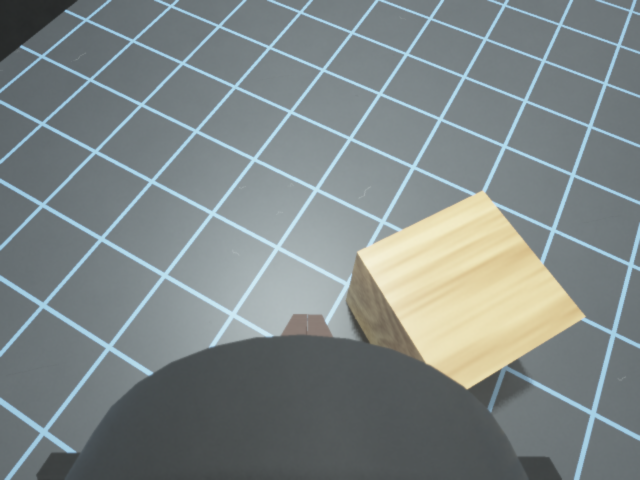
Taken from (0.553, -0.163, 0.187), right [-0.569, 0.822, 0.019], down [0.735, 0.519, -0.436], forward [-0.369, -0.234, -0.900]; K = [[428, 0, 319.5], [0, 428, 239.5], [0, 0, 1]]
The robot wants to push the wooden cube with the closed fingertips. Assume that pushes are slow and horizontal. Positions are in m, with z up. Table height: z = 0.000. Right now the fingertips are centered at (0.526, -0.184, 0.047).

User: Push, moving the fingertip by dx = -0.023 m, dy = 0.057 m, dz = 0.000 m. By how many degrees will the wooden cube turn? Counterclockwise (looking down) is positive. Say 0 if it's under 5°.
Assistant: 34

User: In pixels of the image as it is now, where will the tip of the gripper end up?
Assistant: (494, 373)

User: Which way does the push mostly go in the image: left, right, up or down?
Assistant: right

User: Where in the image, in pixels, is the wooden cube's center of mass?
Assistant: (445, 307)

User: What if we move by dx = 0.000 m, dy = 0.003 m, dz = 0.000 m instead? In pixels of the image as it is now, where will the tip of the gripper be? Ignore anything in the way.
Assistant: (314, 336)

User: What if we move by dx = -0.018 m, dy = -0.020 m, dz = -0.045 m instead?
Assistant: (296, 298)

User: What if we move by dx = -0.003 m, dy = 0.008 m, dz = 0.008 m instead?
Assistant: (334, 332)
